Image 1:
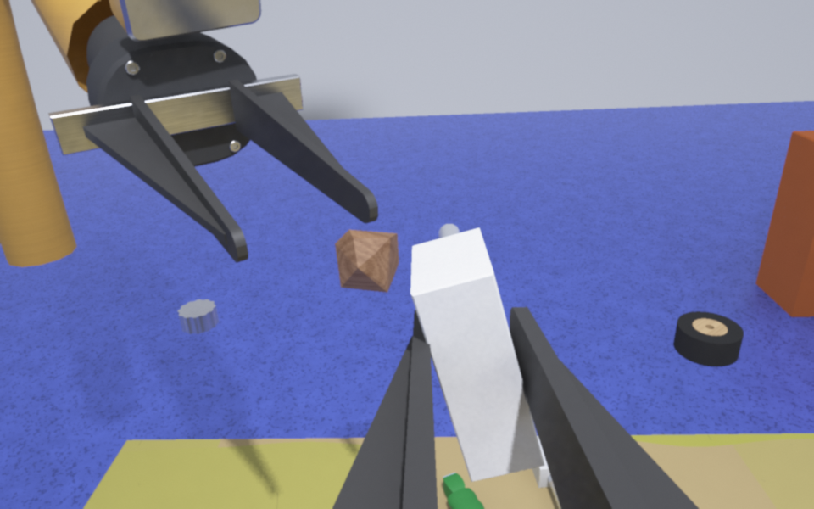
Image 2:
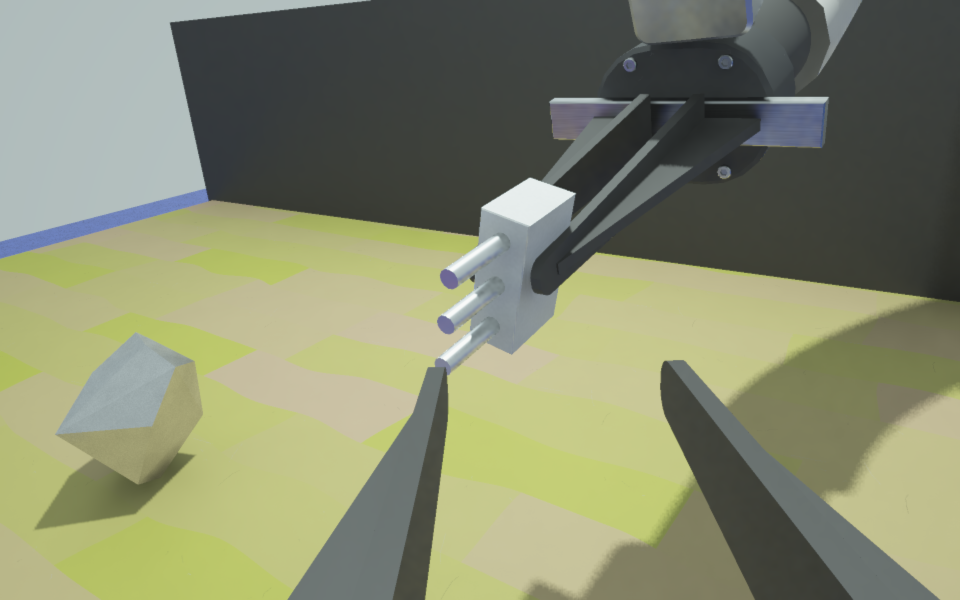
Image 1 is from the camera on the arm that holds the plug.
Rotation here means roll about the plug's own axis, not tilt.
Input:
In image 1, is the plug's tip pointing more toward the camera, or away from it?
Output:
Away
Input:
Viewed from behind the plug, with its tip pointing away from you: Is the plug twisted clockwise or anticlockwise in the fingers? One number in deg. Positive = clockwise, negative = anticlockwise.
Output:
-14
